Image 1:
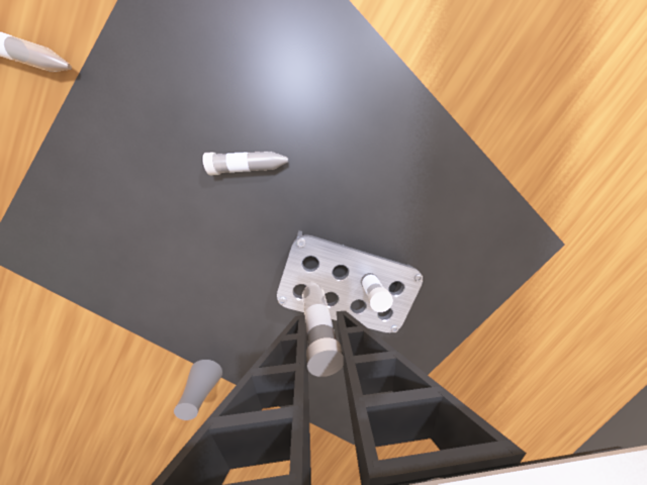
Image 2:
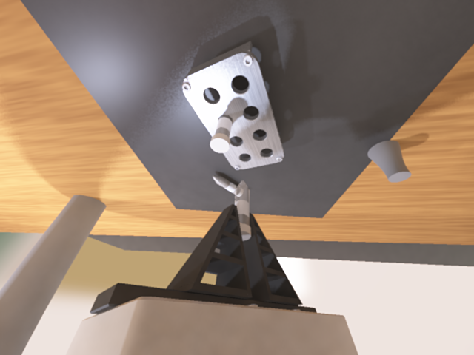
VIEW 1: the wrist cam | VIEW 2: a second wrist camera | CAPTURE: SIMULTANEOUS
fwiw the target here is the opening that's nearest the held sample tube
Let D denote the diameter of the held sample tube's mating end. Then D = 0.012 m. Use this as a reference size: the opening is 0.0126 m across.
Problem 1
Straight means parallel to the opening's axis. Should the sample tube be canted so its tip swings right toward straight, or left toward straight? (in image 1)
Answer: Right
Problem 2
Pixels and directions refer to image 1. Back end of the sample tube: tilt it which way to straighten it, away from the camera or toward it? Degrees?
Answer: Toward the camera, 8.3°
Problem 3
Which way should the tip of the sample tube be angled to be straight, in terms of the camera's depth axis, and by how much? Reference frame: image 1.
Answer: Away from the camera, 8.3°
